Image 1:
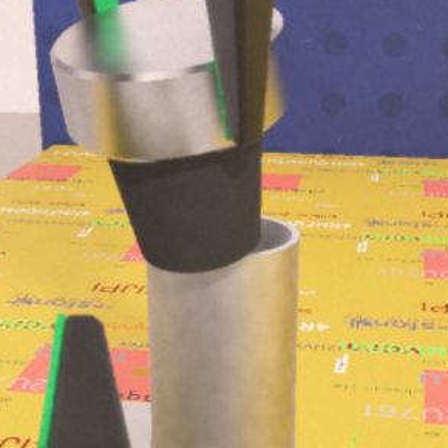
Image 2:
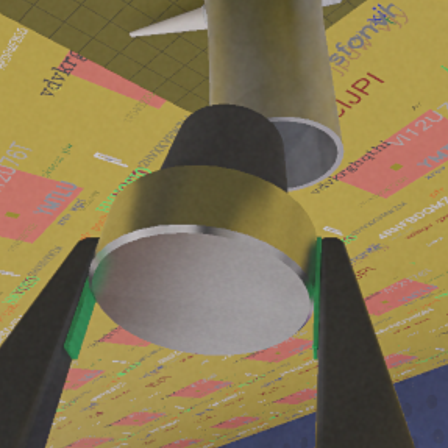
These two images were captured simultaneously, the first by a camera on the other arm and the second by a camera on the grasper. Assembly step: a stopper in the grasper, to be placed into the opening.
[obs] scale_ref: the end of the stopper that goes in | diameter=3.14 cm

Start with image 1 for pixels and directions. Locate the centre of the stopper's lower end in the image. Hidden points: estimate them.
[200, 239]
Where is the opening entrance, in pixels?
[222, 233]
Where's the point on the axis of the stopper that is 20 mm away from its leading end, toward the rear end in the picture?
[186, 155]
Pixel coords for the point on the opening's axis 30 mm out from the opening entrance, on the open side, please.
[221, 101]
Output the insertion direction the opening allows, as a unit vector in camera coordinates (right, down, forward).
[0.00, 0.94, 0.35]
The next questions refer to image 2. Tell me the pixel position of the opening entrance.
[278, 158]
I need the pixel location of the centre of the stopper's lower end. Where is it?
[231, 146]
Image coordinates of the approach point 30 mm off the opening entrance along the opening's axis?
[288, 259]
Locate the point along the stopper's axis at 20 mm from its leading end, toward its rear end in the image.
[220, 205]
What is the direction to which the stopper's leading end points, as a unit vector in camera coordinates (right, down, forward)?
[0.00, -0.75, 0.66]
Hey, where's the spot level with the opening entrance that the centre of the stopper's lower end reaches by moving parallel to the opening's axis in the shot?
[231, 134]
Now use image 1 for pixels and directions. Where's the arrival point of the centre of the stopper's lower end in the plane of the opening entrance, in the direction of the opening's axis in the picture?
[200, 255]
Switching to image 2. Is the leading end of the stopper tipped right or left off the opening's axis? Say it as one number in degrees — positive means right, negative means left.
8.2
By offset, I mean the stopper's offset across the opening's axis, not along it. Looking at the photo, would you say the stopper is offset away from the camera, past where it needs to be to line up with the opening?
No
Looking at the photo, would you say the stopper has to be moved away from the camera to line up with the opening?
Yes
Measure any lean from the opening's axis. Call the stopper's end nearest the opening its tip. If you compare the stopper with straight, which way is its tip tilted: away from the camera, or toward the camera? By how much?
Away from the camera, 12.8 degrees
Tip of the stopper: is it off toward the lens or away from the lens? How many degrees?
Away from the lens, 12.8°
